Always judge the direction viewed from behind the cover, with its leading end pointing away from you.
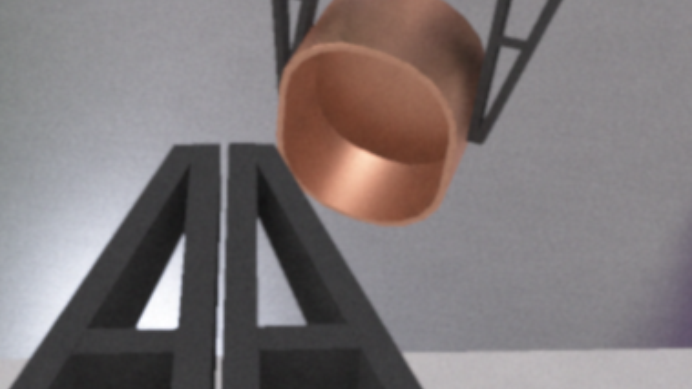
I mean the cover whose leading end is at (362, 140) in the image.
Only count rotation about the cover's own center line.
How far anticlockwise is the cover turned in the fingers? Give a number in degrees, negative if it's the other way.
5
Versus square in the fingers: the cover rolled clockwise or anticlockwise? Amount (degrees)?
Anticlockwise, 5°
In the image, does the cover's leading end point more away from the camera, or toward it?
Toward
